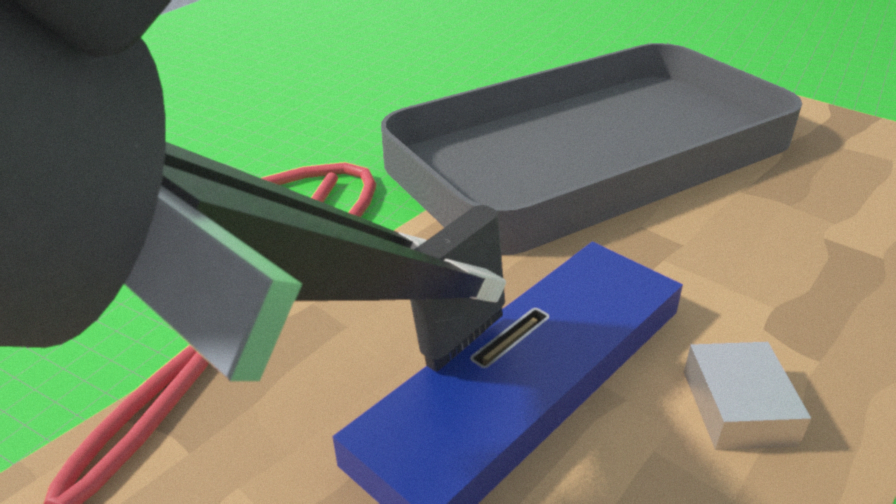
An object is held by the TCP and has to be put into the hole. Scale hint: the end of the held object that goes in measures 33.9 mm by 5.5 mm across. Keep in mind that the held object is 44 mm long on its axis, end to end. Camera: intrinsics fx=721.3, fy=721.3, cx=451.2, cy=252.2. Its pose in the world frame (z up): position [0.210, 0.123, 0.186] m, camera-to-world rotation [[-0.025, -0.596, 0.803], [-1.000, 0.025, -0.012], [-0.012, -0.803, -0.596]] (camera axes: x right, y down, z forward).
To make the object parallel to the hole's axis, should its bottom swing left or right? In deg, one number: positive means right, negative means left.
-5

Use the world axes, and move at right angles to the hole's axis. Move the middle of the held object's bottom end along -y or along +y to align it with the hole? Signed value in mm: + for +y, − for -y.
-16

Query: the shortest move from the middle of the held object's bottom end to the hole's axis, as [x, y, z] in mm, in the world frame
[3.7, -15.8, 0.0]

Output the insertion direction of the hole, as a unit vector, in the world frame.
[0.00, 0.00, -1.00]

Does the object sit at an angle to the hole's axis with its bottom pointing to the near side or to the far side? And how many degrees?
Far side, 2°

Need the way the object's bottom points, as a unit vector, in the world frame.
[0.03, -0.09, -1.00]

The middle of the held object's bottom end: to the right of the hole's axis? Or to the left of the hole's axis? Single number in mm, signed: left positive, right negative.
15

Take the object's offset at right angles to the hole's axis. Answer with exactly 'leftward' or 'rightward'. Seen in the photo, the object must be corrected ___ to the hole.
rightward

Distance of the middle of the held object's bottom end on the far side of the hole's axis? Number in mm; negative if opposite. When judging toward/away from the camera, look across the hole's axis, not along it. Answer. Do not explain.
-5
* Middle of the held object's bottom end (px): [465, 339]
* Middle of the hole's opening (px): [511, 336]
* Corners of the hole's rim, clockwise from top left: [471, 358], [535, 308], [547, 316], [484, 366]
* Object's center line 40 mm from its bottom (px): [453, 246]
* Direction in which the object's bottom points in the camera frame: [0.11, 0.78, 0.62]
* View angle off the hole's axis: 47°
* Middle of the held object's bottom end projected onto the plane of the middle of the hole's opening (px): [465, 345]
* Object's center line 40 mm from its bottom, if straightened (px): [465, 243]
